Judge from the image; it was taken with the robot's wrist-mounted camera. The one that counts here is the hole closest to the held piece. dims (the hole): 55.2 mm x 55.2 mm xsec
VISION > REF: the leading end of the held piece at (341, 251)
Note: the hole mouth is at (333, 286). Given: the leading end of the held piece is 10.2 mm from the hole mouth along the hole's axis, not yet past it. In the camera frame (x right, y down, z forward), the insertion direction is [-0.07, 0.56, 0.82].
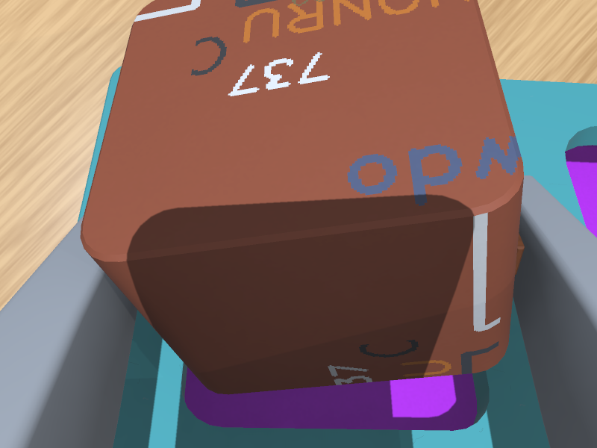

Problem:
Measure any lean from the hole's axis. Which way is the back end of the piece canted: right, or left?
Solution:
It's canted left.
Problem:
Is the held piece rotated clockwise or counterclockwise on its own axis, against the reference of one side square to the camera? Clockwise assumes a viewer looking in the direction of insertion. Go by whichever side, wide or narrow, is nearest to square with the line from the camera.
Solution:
Clockwise
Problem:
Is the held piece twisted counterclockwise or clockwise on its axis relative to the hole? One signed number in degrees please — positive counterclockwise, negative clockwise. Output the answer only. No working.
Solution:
0
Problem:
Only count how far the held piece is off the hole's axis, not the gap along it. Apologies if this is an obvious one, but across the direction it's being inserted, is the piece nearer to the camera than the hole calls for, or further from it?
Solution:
further
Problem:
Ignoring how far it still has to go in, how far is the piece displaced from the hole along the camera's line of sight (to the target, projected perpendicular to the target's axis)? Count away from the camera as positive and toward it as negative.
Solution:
+1.9 mm
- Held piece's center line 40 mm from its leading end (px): (292, 88)
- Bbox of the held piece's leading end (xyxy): [197, 131, 511, 395]
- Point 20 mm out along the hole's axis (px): (347, 230)
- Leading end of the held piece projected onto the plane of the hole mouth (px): (334, 278)
